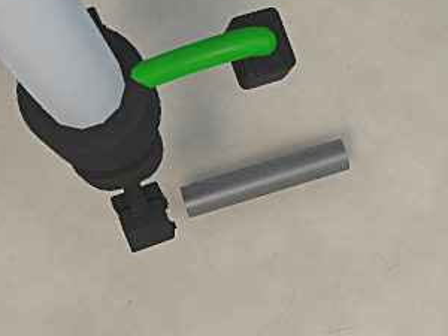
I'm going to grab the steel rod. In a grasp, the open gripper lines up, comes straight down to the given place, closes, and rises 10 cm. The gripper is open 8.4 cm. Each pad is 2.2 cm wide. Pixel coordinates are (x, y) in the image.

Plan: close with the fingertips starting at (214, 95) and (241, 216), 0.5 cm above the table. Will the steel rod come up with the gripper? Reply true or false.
true
